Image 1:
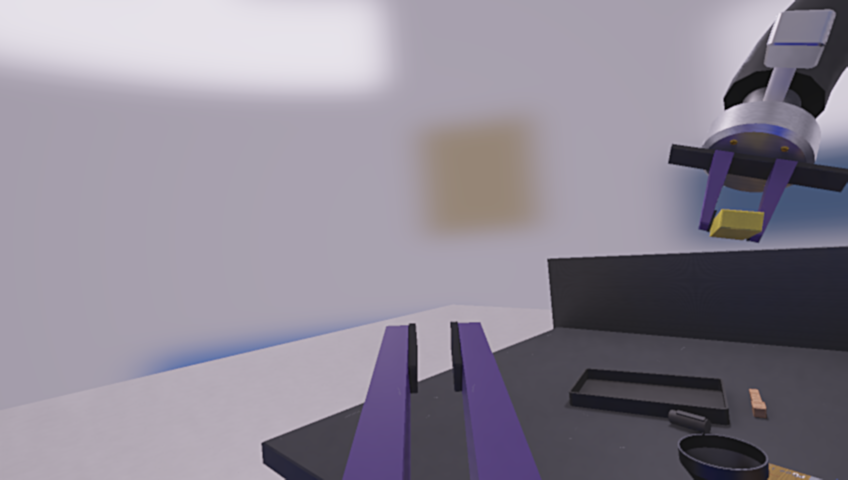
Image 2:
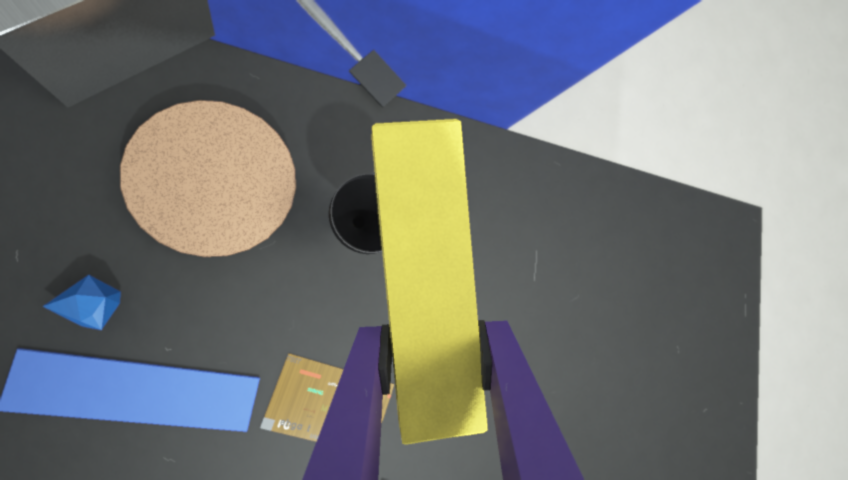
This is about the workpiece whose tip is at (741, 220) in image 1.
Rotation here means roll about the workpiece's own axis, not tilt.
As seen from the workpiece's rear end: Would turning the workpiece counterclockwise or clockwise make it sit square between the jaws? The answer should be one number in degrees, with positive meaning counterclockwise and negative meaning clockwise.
9
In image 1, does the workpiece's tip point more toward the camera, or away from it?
Toward
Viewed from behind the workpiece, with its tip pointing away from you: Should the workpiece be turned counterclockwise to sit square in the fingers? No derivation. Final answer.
Yes
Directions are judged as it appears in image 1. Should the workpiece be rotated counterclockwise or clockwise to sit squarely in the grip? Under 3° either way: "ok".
Clockwise
